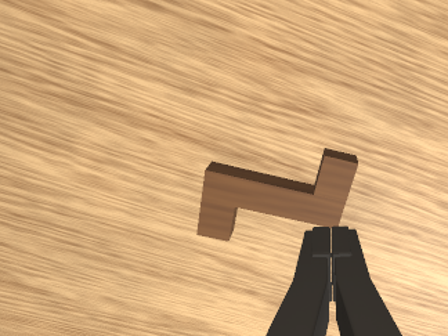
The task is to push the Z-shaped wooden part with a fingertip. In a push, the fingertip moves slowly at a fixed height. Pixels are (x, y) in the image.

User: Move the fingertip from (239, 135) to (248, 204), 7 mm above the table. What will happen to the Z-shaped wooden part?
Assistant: It slides, and turns counterclockwise by about 30° (seen from above).
